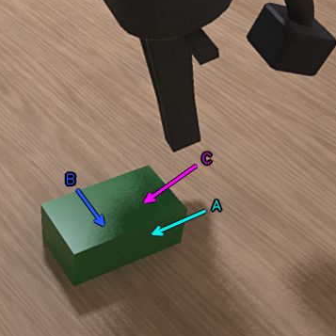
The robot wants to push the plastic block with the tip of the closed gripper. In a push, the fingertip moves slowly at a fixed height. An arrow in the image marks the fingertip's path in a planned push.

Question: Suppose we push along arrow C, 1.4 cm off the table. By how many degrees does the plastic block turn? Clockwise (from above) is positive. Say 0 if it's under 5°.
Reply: 0
